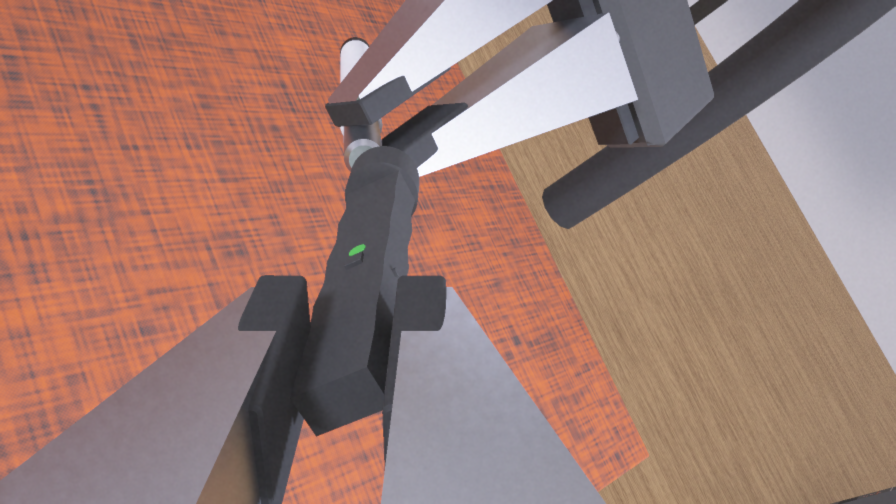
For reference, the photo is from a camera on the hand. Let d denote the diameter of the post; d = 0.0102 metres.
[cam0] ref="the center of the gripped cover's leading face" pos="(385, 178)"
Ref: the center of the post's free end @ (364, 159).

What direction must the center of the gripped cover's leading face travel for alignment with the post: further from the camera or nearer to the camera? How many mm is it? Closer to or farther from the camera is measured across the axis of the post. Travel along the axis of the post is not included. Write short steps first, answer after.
Leading end at (385, 178), post at (364, 159)
Gap along the axis ≈ 23.5 mm
Pushed straight on, it lands at (380, 146)
Its miss has a component of 11.7 px nearer to the camera
Scale that way ≈ 3.74 px/mm
Offset = 11.7 / 3.74 = 3.1 mm
Answer: 3.1 mm further

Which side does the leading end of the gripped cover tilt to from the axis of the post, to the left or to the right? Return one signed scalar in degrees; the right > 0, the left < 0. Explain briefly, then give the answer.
Leading end at (385, 178)
50 mm back along its center line: (364, 282)
If it were straight, that would be at (399, 282)
The difference has a component of 34.8 px to the left
At about 5.9 px/mm, that's 34.8 / 5.9 = 5.9 mm
Its back end leans asin(5.9 / 50) = 7° that way, so its leading end points to the right
Answer: +7

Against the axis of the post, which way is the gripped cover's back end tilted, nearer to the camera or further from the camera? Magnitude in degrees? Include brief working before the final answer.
If it were straight, the gripped cover would be seen about 21° from end-on
It's seen about 21° from end-on
Its back end leans 21 - 21 = 0°
Answer: 0°

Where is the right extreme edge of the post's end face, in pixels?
(378, 158)

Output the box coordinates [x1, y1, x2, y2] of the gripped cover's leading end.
[350, 145, 419, 210]

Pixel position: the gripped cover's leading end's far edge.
(388, 210)

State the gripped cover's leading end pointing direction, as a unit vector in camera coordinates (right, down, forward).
[0.00, -0.44, 0.90]
